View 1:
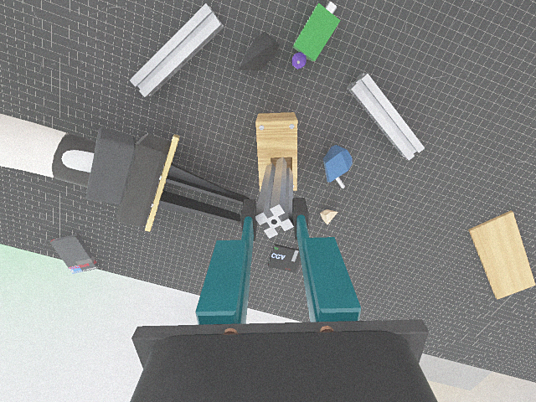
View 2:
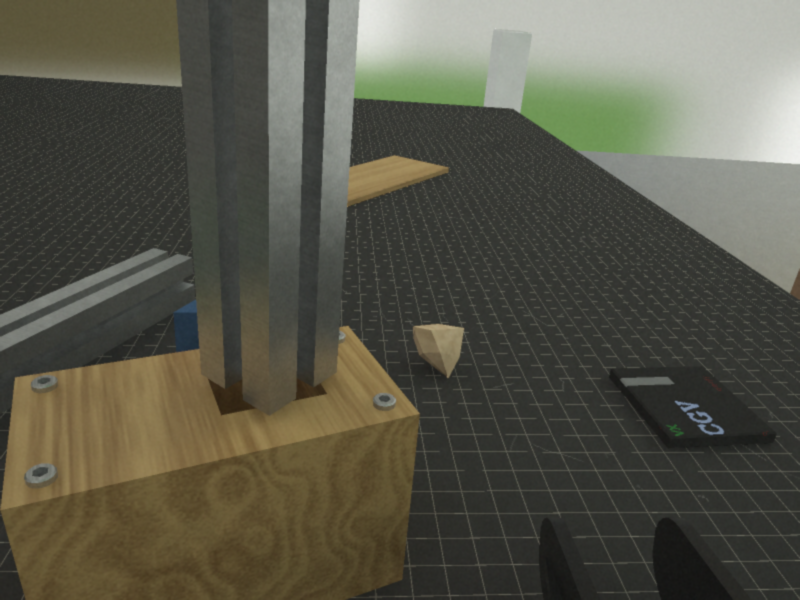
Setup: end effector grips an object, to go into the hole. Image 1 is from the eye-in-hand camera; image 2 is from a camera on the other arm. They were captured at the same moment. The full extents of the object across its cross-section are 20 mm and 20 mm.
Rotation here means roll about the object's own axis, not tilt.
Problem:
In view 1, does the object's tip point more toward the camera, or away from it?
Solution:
Away
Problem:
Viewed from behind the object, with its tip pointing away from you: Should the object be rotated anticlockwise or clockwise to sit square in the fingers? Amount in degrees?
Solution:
29.0° clockwise
